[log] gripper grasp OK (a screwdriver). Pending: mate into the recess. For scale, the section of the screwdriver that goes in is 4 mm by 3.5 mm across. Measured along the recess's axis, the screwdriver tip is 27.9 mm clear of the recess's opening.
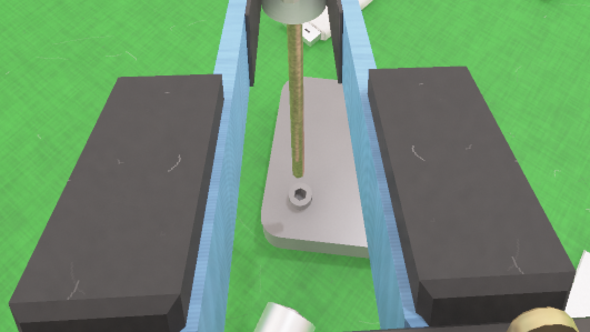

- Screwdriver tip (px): (298, 173)
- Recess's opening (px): (300, 194)
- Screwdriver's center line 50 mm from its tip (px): (295, 71)
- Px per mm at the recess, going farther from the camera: 2.7
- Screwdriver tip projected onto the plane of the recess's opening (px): (299, 202)
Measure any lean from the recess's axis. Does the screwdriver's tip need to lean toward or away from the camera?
It needs to lean away from the camera.
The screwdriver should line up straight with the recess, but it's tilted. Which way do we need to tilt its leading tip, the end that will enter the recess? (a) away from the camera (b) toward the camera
a
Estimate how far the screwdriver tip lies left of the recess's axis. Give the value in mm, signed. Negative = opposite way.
+0.4
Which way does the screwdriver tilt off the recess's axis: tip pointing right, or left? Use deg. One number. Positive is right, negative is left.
0
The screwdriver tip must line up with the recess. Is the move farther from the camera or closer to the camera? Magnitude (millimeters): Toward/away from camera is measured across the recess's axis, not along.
Farther, 3.0 mm
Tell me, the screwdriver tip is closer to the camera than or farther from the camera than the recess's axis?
Closer
